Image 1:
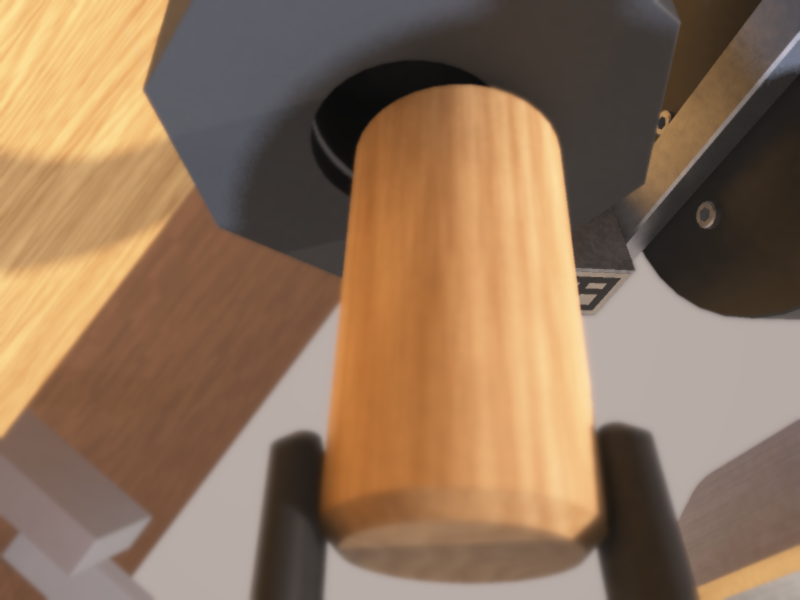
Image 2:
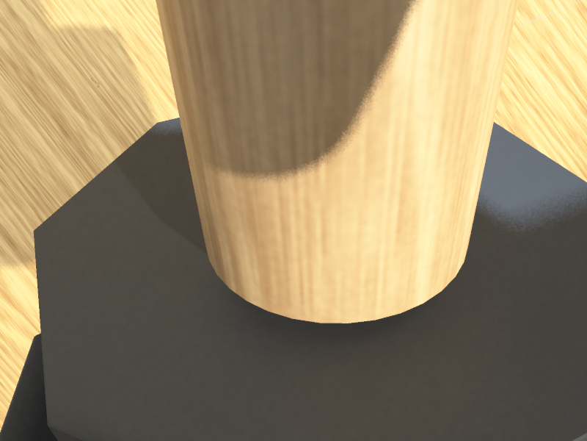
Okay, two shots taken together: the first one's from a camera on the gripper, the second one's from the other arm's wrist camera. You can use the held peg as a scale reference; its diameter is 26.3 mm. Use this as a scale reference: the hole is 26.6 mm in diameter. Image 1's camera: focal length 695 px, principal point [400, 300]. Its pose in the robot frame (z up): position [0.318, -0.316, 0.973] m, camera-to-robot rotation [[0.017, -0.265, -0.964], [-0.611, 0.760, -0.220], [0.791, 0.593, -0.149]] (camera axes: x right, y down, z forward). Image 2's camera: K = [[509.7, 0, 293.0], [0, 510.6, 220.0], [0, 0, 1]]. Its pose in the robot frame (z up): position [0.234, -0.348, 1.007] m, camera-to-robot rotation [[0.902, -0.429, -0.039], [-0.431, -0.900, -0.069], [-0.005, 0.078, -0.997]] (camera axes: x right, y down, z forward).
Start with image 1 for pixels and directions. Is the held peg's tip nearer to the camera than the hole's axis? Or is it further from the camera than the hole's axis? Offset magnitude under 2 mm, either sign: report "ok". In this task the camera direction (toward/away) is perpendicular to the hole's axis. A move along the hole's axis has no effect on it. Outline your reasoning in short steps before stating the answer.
Image 1: tip at [456, 156], hole at [411, 144]
Image 2: tip at [334, 239], hole at [321, 216]
Let g be the gap along the axis, d the offset away from image 1's camera, and s the offset to the right in image 1
s ≈ 5.8 mm
In image 1 it looks 1.7 mm out along the axis: 0.69 g + 0.73 d - 0.03 s = 1.7
In image 2 it looks -2.4 mm out along the axis: 0.77 g - 0.25 d - 0.59 s = -2.4
Solving: g = 1.7 mm, d = 1.0 mm
Answer: ok

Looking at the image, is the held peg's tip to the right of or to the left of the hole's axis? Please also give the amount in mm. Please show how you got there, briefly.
Tip at [456, 156], hole at [411, 144]
Gap along the axis ≈ 1.7 mm
Pushed straight in, it lands at [455, 147]
Its miss has a component of 43.9 px to the right
Scale that way ≈ 7.56 px/mm
Offset = 43.9 / 7.56 = 5.8 mm
Answer: right, 5.8 mm

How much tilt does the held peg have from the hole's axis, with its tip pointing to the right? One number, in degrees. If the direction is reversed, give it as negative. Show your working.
Tip at [456, 156]
50 mm back along its center line: [460, 547]
If it were straight, that would be at [487, 547]
The difference has a component of 27.4 px to the left
At about 10.99 px/mm, that's 27.4 / 10.99 = 2.5 mm
Its tail end leans asin(2.5 / 50) = 3° that way, so its tip points to the right
Answer: +3
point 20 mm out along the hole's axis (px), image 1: [415, 266]
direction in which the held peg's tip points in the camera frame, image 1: [0.04, -0.83, 0.56]
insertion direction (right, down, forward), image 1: [-0.01, -0.83, 0.56]
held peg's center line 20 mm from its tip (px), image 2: [333, 49]
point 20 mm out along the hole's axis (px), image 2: [321, 46]
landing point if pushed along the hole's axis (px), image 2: [333, 251]
